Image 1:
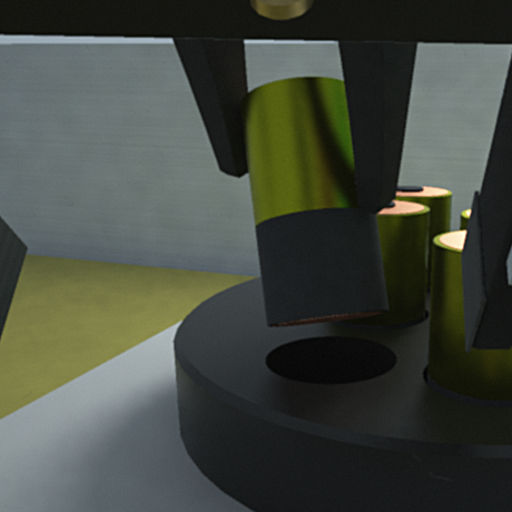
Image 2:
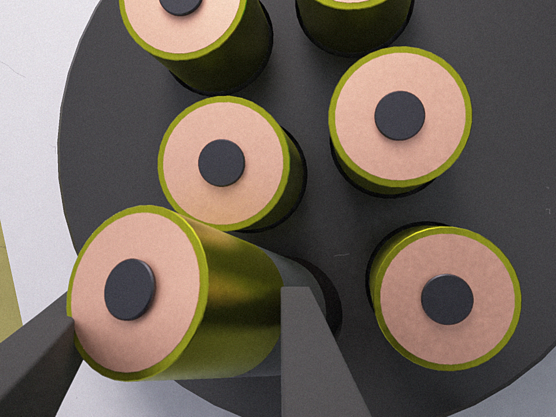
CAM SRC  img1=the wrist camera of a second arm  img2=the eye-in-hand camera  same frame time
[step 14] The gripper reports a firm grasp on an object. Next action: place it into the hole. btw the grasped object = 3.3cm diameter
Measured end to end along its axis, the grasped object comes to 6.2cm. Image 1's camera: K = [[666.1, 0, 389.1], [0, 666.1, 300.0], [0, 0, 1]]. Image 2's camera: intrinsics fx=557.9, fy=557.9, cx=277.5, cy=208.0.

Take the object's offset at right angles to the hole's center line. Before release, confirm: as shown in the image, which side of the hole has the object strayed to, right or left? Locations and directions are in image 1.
Left

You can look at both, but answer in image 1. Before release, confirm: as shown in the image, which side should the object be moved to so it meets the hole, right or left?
Right

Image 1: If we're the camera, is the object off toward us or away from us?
away from us

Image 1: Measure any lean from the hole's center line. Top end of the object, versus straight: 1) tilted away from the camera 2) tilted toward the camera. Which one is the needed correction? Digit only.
2

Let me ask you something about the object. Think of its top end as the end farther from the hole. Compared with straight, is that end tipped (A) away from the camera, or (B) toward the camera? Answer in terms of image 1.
A

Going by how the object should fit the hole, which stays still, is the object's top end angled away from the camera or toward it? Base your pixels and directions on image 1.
The top end is angled 21 degrees away from the camera.

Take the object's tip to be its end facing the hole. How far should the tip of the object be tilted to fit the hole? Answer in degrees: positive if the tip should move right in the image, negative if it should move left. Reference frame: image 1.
-7°

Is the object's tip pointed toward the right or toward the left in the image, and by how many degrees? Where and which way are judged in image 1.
Toward the right, 7°
